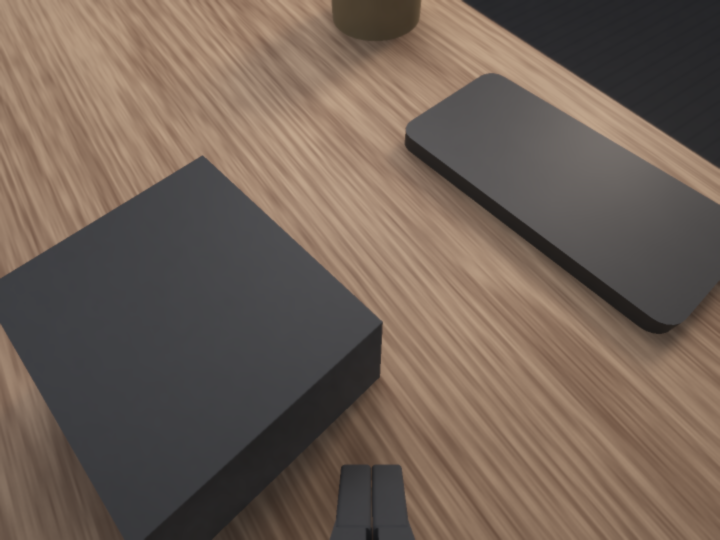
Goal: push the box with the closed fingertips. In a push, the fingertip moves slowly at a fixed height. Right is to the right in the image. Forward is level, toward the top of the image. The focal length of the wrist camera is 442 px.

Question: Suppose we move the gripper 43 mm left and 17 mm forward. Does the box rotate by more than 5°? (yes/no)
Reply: yes

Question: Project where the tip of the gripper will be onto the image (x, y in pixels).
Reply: (250, 431)

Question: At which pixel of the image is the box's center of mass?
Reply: (204, 338)
